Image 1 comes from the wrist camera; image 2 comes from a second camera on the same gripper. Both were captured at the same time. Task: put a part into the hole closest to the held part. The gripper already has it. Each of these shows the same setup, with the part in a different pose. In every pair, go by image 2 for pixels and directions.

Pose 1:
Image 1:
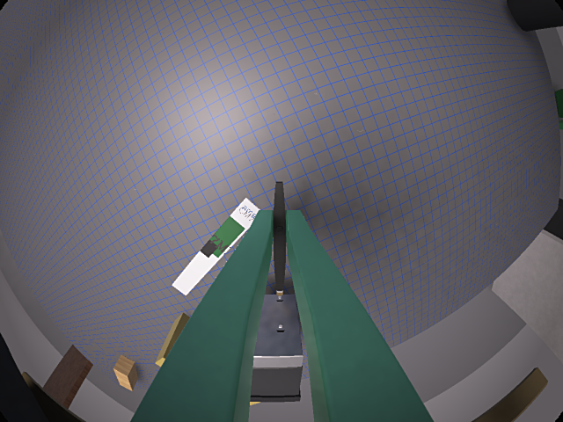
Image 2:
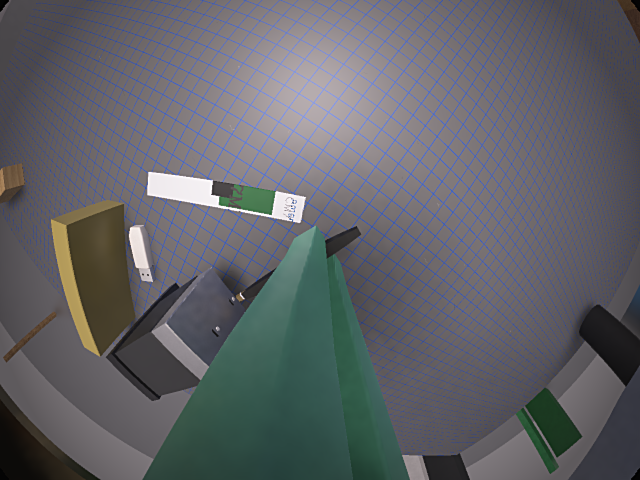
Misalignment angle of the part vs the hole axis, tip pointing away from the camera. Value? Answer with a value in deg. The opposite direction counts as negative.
0.1

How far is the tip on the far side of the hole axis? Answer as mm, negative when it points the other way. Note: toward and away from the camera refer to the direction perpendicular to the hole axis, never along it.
0

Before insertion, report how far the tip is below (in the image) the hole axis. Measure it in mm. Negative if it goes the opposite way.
0

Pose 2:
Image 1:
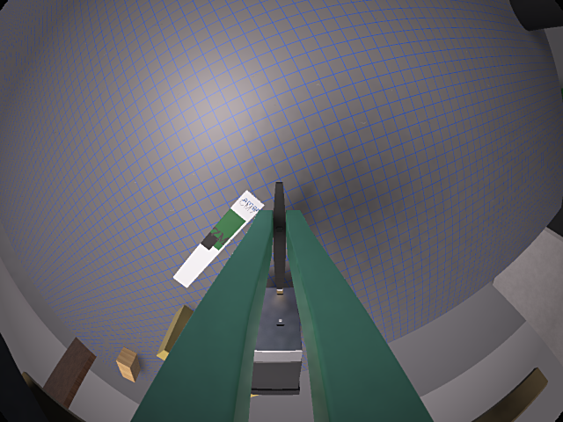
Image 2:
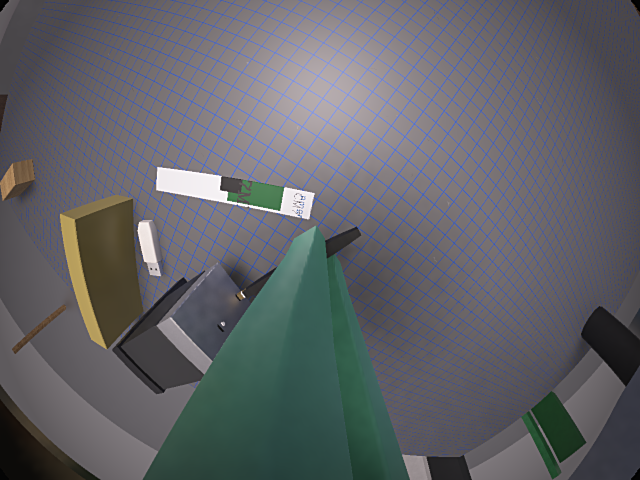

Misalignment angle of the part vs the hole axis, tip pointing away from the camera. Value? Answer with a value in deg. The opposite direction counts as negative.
-0.3

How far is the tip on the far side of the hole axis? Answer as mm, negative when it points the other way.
0

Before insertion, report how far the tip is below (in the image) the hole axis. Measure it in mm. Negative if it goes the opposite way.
0

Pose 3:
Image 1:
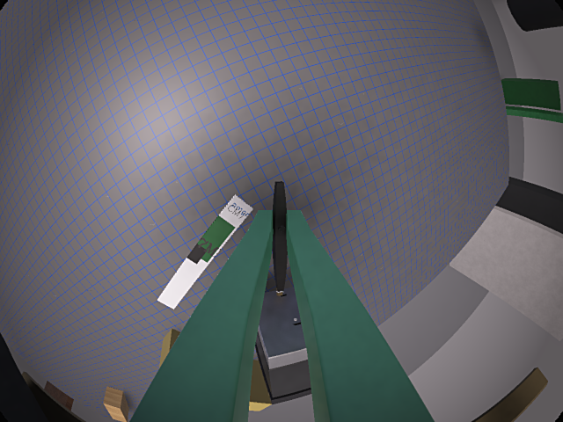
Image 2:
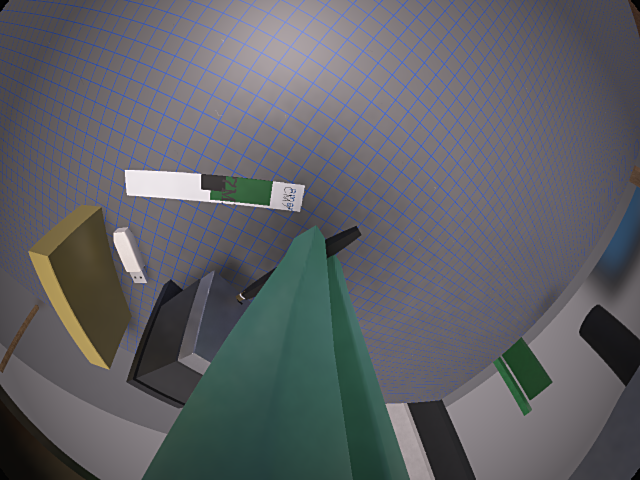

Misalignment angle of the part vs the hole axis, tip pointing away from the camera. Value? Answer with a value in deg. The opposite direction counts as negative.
-0.5

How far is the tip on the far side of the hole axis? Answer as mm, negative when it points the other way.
-1

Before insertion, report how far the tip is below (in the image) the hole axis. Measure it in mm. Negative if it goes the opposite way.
-2

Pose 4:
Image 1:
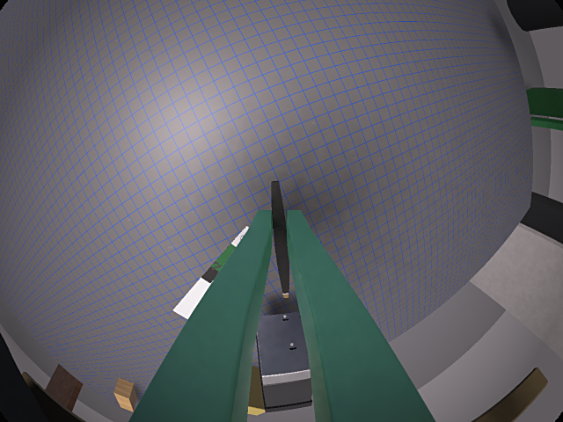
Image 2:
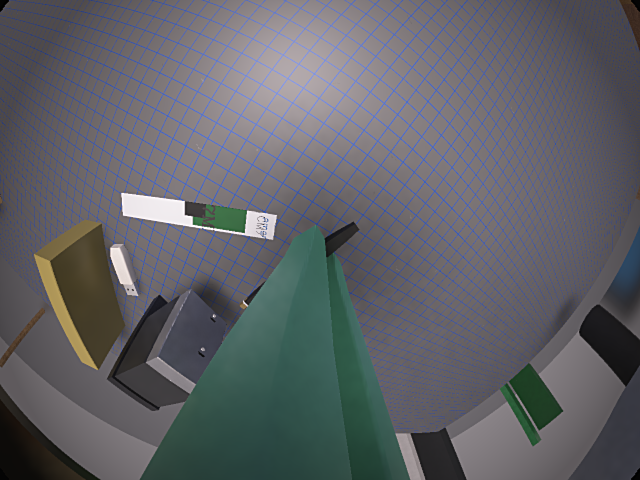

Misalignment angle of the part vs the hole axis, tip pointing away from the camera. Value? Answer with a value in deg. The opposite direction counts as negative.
-1.0

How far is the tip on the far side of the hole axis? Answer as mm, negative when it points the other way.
-3

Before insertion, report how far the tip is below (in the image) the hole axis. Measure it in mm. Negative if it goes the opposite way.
1

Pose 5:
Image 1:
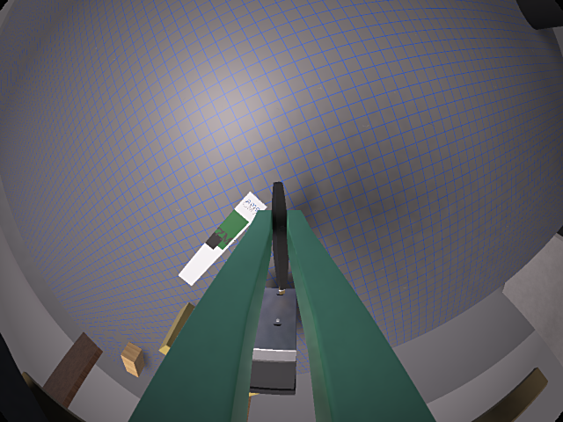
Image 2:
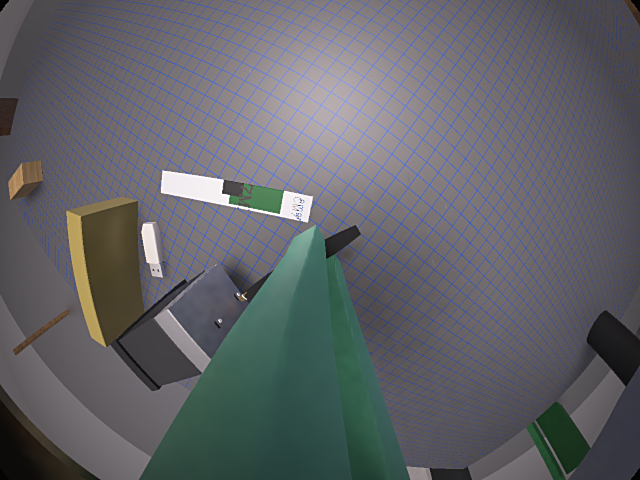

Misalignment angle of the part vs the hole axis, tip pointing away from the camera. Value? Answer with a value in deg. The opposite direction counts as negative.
0.5

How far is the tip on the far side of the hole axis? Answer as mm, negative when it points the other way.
-1

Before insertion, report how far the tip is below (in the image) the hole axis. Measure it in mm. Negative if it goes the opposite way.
2

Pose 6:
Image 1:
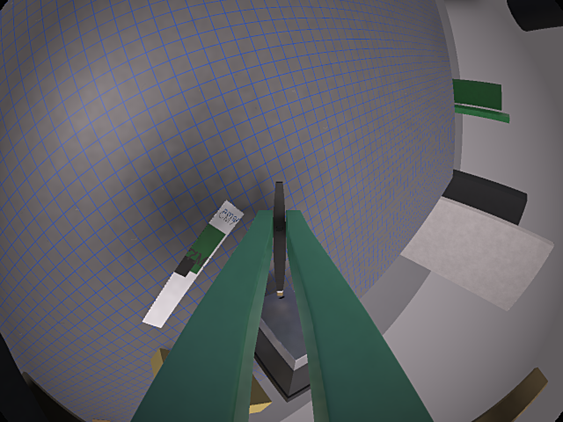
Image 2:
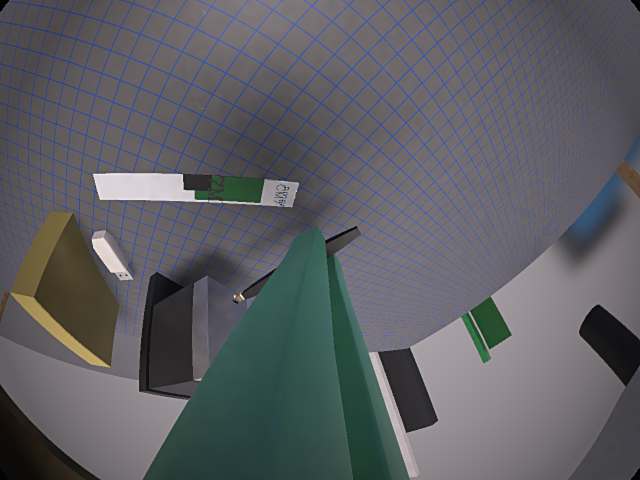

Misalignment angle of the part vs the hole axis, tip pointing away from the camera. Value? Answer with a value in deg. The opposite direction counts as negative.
-1.3

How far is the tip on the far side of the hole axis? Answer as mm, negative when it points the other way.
-2

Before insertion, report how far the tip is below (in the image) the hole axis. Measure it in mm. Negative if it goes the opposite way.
-1
